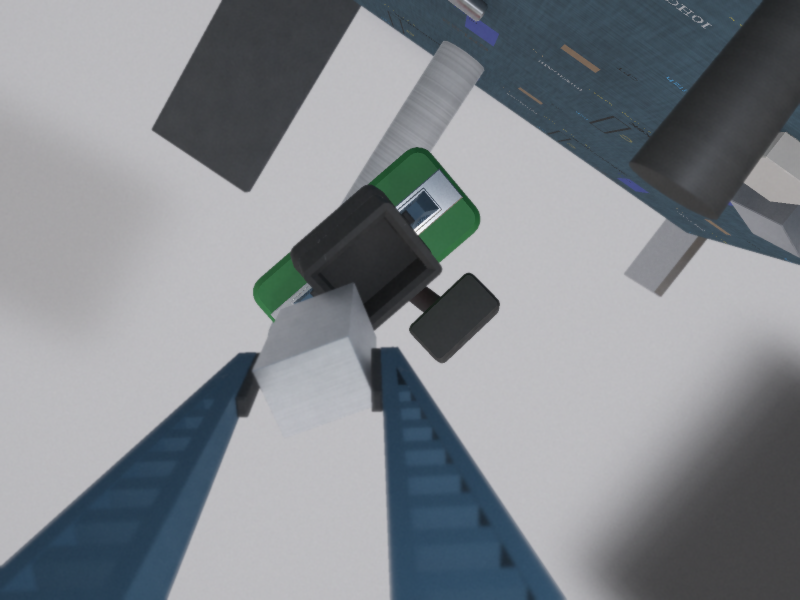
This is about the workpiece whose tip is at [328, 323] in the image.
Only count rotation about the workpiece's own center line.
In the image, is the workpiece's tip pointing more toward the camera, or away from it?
away
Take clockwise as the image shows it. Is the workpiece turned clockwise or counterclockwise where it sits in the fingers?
counterclockwise
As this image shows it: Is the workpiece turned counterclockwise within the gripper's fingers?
yes
